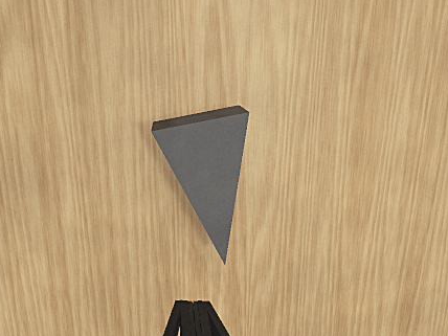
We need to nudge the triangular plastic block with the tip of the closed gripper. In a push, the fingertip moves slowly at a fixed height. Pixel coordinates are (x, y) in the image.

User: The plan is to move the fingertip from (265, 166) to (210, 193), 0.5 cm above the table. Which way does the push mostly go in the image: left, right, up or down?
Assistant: left

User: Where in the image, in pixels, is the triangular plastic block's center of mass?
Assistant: (206, 165)

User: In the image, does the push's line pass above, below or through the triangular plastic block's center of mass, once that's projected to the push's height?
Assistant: Below it

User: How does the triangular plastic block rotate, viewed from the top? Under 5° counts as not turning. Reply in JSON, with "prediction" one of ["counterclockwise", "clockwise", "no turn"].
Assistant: {"prediction": "clockwise"}
